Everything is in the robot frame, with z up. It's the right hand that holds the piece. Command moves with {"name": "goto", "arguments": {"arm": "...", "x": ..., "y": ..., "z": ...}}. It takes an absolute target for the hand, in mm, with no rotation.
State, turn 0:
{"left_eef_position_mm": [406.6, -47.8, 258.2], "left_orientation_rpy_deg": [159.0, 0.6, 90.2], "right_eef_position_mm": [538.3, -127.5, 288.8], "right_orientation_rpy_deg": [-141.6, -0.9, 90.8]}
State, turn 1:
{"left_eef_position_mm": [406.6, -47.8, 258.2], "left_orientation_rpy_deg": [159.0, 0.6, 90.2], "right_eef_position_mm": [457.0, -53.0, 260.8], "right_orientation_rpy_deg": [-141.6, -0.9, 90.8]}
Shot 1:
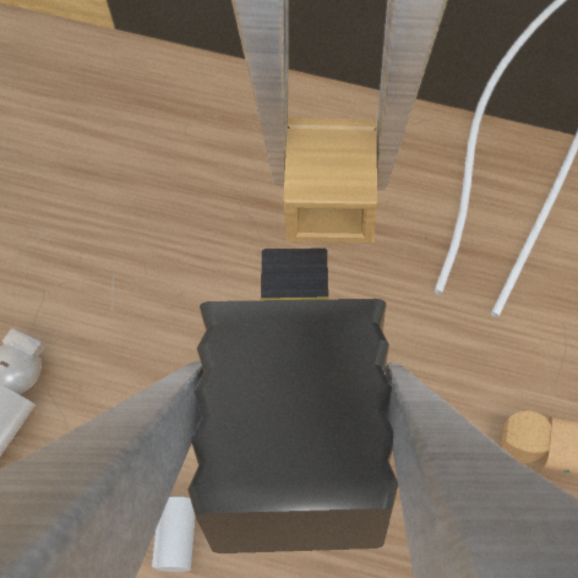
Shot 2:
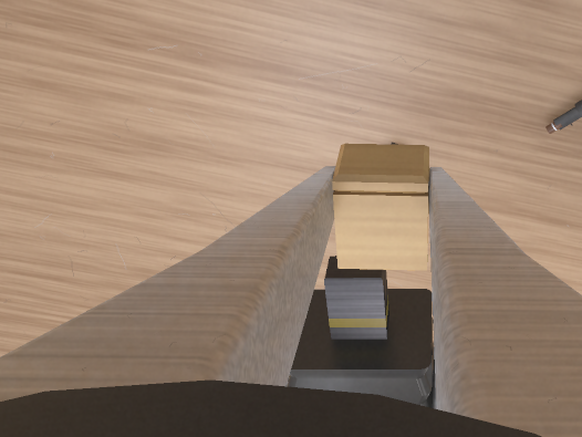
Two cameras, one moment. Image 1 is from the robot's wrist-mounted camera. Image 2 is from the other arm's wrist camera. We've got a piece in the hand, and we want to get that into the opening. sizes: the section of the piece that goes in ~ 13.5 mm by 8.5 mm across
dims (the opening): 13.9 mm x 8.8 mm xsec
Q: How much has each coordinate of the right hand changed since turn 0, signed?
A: [-81.3, 74.5, -28.0]
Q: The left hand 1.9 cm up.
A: {"name": "goto", "arguments": {"arm": "left", "x": 406.6, "y": -47.8, "z": 277.2}}
